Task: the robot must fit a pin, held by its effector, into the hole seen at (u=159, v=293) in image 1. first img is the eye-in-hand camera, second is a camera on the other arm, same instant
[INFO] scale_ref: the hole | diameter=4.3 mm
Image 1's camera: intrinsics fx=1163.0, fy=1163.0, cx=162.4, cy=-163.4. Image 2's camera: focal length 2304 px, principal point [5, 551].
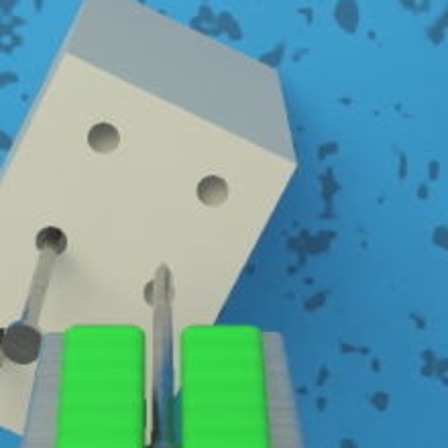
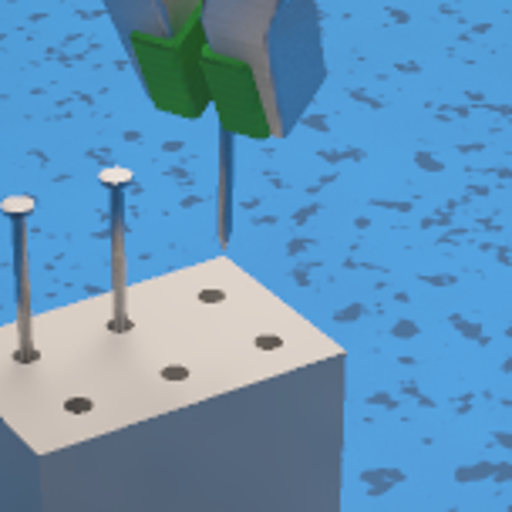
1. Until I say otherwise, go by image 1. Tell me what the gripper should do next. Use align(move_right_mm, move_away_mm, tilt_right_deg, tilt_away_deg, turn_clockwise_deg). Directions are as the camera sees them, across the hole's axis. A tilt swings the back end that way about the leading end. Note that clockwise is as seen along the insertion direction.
align(-0.2, 11.7, -2, 0, 0)
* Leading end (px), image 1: [162, 262]
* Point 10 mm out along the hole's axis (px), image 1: [156, 334]
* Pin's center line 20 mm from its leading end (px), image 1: [162, 357]
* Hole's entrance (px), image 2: [174, 373]
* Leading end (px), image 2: [223, 251]
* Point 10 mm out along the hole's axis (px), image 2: [174, 313]
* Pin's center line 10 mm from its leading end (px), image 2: [225, 189]
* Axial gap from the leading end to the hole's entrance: 14.7 mm
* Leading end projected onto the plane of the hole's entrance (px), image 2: [223, 339]
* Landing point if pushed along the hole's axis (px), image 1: [166, 209]
